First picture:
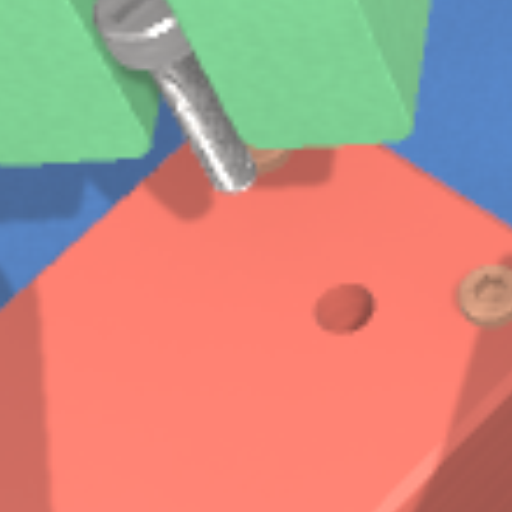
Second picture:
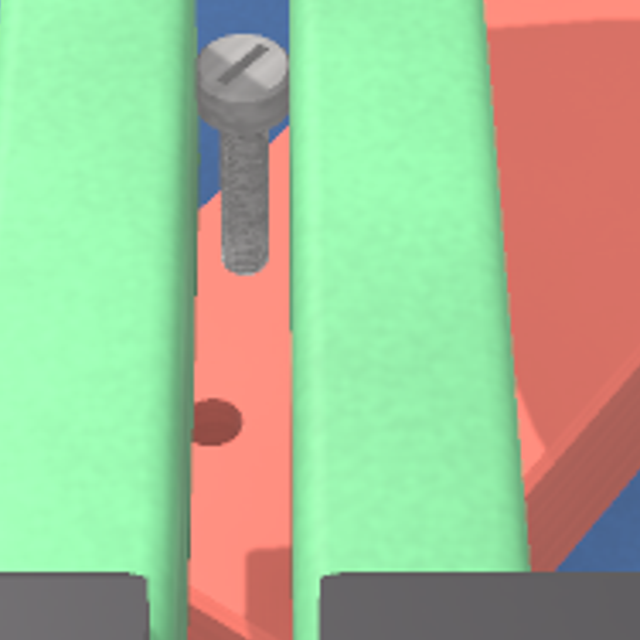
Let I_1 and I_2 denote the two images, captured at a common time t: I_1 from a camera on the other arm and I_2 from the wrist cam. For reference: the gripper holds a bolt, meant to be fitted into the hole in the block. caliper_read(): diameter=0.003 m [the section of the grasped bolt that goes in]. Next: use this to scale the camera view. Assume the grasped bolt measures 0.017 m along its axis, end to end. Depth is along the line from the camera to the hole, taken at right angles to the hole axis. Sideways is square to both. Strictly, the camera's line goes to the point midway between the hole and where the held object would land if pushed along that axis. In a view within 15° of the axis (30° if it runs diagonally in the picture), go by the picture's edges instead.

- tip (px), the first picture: (235, 176)
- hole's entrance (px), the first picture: (344, 308)
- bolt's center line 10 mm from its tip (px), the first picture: (179, 73)
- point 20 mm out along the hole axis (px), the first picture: (260, 126)
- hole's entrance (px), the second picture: (212, 422)
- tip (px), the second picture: (245, 259)
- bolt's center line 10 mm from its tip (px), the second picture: (243, 145)
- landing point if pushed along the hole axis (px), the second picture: (256, 419)
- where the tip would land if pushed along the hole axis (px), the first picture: (301, 311)
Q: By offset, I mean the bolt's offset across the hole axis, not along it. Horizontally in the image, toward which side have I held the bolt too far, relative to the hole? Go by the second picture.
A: The right.
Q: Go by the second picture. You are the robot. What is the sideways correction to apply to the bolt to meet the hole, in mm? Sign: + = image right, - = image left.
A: -3.0 mm
